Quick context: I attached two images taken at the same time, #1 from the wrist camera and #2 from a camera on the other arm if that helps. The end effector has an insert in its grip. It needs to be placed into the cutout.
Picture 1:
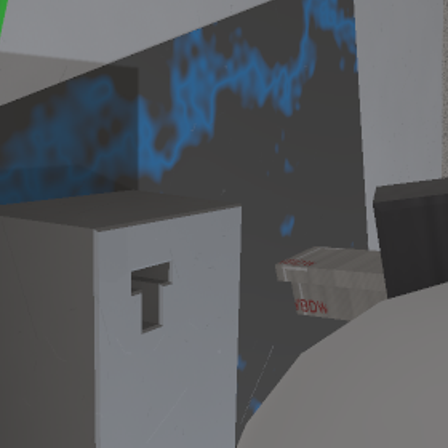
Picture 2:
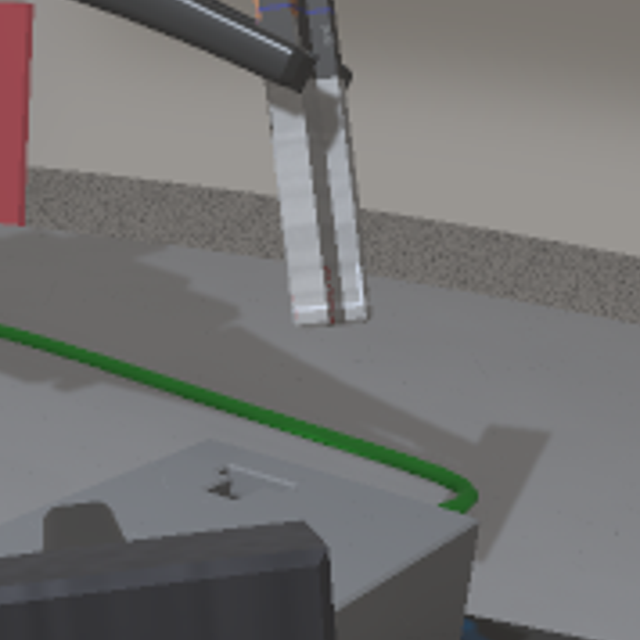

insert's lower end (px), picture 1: (297, 282)
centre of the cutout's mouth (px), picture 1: (152, 297)
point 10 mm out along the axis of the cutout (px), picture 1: (190, 303)
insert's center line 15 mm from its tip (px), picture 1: (346, 287)
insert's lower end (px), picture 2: (325, 327)
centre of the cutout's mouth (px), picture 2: (240, 483)
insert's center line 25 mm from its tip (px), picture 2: (309, 190)
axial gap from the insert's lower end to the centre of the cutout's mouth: 32 mm
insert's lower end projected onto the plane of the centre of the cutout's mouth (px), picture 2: (307, 491)
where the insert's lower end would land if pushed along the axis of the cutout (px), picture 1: (180, 265)
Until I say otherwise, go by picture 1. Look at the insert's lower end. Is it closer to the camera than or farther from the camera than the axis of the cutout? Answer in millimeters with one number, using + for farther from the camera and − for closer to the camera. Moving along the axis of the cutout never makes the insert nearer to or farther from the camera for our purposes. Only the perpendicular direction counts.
9
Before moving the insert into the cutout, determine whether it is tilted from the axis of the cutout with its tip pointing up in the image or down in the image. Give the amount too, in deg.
1.5° down
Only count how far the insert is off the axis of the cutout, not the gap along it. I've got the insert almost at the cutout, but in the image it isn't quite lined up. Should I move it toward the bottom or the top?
bottom
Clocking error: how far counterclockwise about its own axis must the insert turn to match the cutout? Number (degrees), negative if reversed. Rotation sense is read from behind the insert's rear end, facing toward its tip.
-11.2
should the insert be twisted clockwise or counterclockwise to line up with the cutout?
clockwise
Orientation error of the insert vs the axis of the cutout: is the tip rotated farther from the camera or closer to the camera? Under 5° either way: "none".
farther
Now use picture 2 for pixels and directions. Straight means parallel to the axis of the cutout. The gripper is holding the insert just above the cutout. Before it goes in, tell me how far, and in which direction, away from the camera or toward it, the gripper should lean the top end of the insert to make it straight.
14.2 degrees, toward the camera
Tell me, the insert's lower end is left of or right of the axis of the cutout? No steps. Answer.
right
